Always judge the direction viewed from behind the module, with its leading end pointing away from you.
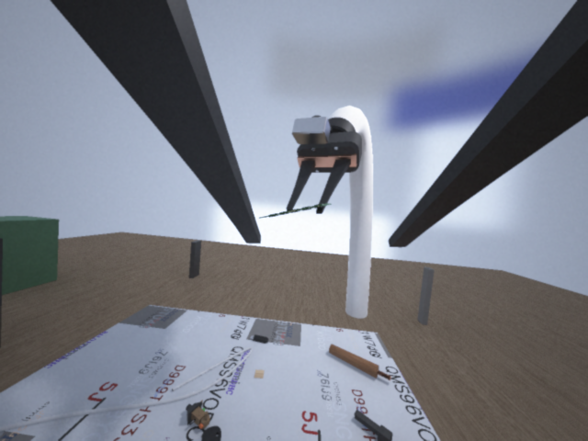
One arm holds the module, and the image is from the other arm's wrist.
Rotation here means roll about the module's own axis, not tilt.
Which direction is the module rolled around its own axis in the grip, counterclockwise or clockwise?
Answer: clockwise

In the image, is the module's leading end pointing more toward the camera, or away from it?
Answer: toward
